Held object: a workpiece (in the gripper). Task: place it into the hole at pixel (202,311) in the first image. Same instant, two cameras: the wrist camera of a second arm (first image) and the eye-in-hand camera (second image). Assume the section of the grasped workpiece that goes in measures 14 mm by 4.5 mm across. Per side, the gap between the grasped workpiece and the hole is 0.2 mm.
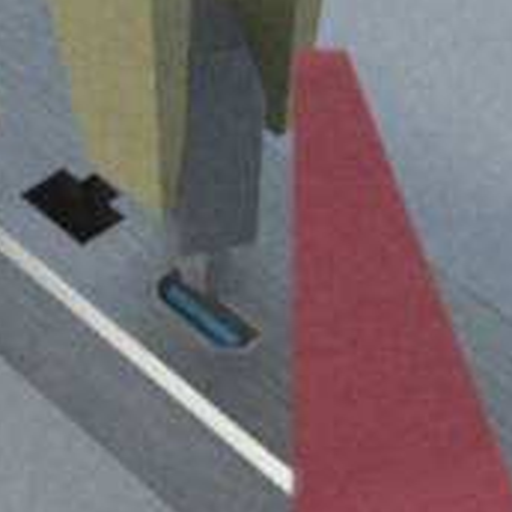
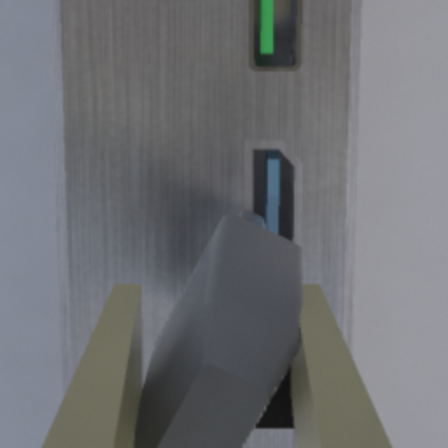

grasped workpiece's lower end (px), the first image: (191, 254)
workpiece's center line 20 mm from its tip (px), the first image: (196, 124)
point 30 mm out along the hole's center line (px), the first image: (196, 122)
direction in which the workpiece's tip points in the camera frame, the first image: [-0.06, 0.81, 0.59]
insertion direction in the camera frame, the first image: [-0.01, 0.77, 0.64]
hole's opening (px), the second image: (273, 206)
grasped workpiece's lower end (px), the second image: (233, 263)
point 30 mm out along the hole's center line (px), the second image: (287, 327)
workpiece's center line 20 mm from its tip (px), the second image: (220, 348)
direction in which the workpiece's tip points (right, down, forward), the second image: [0.08, -0.24, 0.97]
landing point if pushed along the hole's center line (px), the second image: (233, 261)
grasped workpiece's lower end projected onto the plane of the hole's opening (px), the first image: (191, 258)
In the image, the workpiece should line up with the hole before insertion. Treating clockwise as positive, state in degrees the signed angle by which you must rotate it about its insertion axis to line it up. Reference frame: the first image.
-26.2°
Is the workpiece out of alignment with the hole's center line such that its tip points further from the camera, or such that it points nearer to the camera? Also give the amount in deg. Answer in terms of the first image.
3.6° nearer
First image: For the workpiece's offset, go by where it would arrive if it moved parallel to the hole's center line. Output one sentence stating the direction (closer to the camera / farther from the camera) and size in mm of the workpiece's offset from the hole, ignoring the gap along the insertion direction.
The workpiece is 8.4 mm farther from the camera.
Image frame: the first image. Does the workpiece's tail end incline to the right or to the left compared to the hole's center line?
right
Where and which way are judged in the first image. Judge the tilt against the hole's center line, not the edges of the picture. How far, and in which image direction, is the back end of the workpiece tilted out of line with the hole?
3.1° to the right
